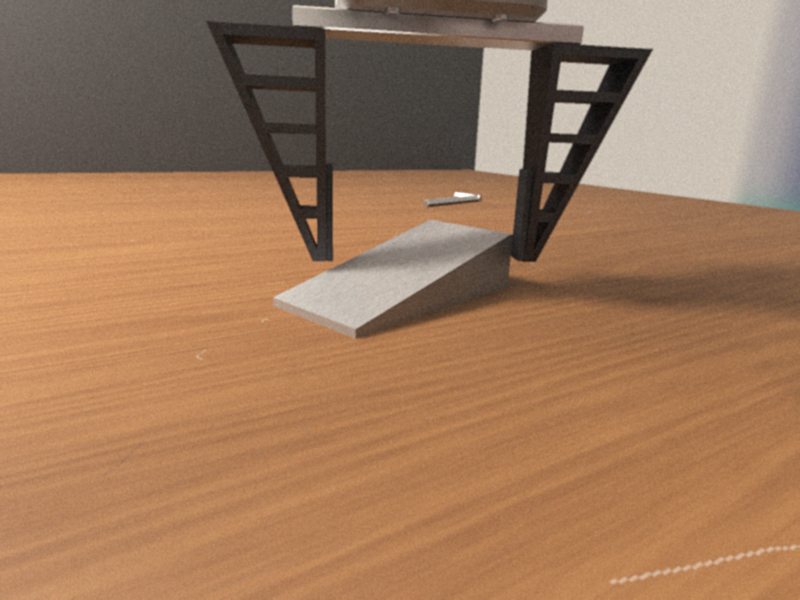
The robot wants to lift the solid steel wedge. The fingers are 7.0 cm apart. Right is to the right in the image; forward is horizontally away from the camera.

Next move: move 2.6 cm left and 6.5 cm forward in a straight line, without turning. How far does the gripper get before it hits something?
About 0.3 cm
